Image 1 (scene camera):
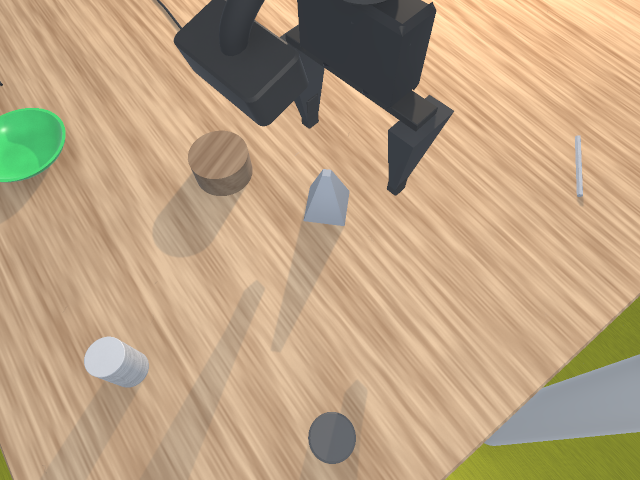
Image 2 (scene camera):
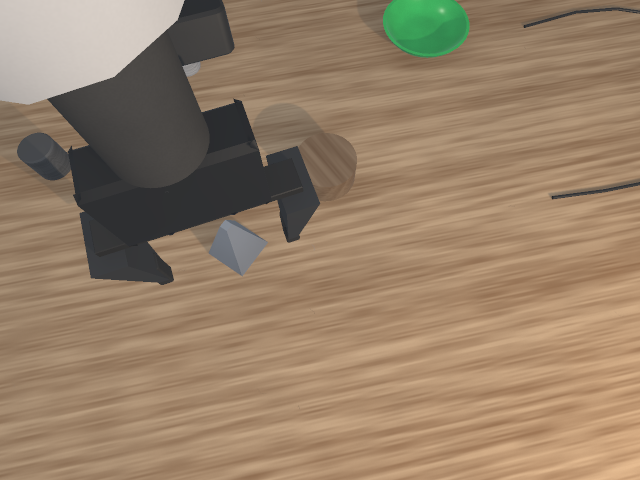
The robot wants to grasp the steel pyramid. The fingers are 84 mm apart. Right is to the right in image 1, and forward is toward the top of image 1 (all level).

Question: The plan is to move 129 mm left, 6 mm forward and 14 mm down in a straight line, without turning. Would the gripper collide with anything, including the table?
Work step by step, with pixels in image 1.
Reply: Path of the gripper's tip: (351, 153) to (197, 160)
Height above the table: 55 mm to 40 mm
Nothing is in the way.
Answer: No.
